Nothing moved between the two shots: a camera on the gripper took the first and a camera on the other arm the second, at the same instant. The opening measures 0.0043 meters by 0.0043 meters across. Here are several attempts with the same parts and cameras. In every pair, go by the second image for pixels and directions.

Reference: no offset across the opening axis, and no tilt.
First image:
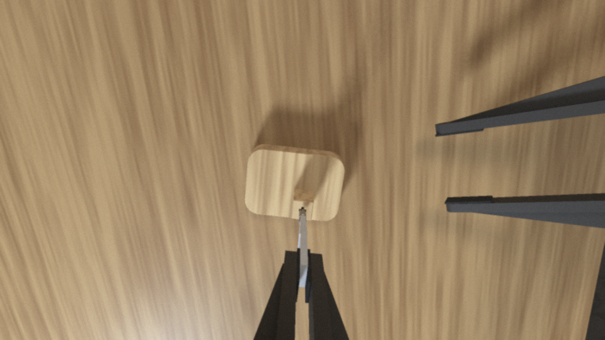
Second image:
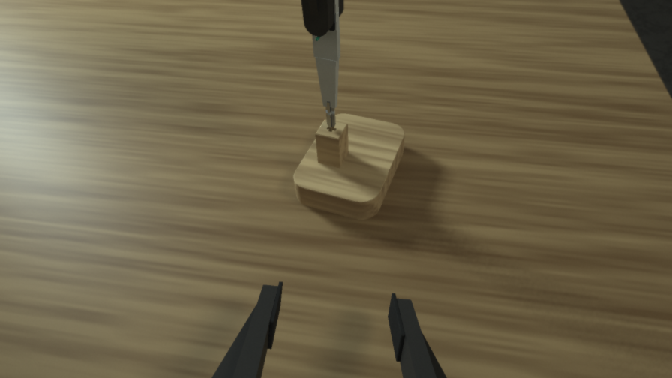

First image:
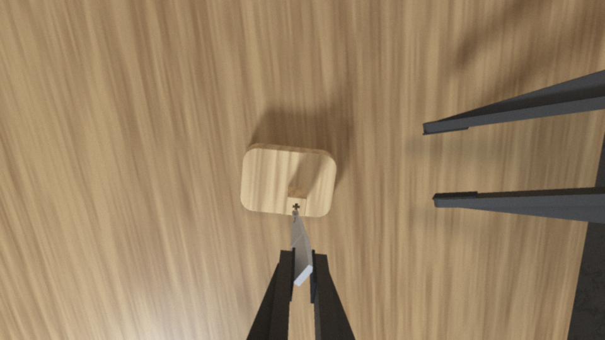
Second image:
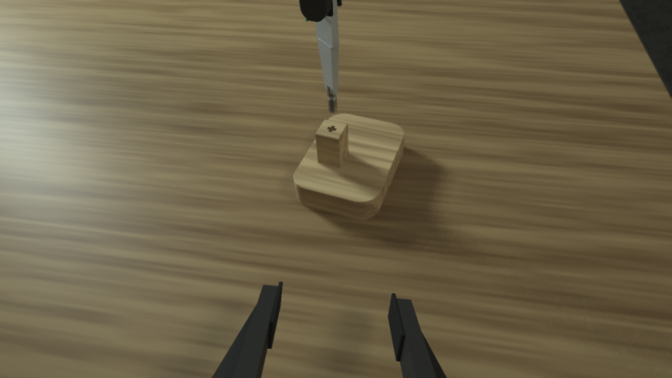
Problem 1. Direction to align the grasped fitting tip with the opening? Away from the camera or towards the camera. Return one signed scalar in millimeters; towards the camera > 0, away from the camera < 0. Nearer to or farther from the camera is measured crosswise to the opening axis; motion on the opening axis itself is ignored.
0.2

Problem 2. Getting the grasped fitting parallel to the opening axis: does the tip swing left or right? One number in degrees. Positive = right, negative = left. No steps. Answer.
-1

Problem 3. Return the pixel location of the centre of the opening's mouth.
[331, 128]

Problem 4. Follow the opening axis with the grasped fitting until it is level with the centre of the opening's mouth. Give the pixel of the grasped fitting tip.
[334, 128]
